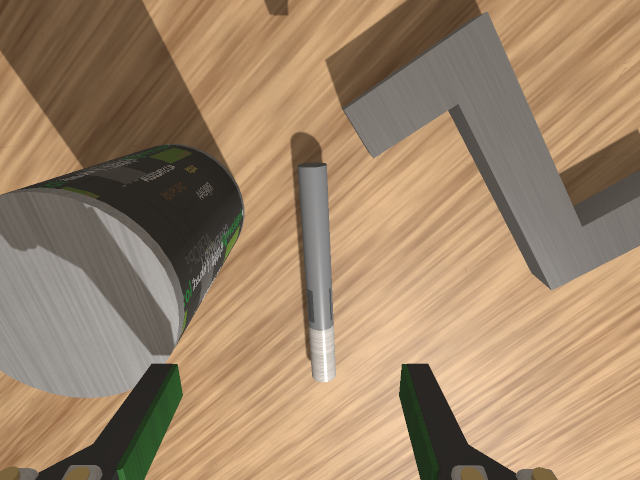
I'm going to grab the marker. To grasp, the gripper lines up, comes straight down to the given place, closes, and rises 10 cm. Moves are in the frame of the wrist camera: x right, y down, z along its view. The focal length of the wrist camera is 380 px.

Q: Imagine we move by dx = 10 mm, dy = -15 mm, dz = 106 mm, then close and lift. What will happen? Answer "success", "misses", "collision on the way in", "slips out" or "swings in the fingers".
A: slips out

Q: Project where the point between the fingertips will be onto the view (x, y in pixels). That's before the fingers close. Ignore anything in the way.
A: (320, 289)
